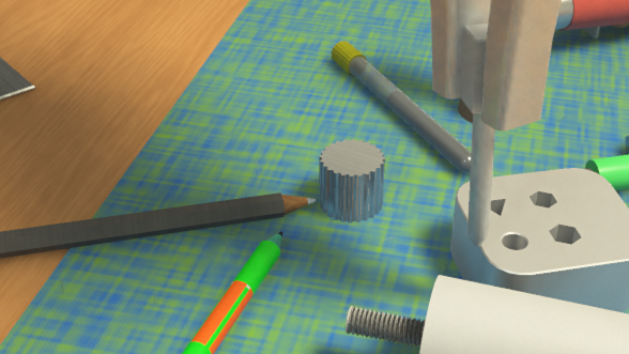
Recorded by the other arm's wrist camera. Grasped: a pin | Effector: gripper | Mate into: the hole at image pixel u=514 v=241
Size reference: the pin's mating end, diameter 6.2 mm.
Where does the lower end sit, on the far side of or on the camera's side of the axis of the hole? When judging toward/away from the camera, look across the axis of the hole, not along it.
Camera's side
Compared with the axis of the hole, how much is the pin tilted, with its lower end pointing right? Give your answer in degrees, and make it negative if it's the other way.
4
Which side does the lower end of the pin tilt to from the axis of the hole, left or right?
Right
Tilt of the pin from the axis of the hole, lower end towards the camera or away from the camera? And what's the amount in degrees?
Towards, 5 deg
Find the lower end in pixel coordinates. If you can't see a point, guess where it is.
(477, 244)
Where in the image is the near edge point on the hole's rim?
(513, 249)
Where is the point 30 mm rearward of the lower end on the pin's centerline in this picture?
(482, 154)
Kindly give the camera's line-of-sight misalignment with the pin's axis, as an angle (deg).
56 deg
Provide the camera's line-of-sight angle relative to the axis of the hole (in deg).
51 deg
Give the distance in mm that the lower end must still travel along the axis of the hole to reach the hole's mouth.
2 mm
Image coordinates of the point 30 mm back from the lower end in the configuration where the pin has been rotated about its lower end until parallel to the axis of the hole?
(488, 160)
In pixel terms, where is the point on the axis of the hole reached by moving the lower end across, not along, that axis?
(515, 234)
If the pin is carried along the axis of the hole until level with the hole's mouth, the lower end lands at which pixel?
(476, 251)
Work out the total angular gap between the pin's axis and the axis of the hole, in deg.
6 deg
